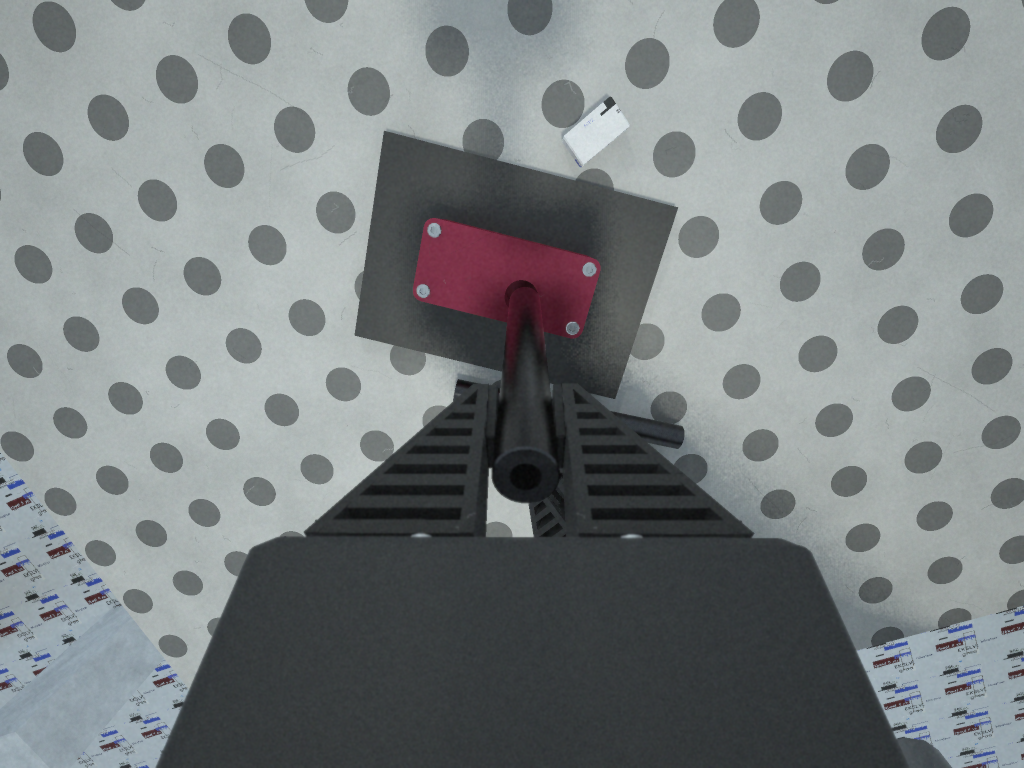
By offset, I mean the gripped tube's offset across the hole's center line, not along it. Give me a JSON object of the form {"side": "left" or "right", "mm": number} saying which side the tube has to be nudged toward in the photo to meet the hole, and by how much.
{"side": "left", "mm": 1.9}
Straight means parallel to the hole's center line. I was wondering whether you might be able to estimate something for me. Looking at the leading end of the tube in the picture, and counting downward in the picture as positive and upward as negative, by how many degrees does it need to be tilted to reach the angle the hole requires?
+7°
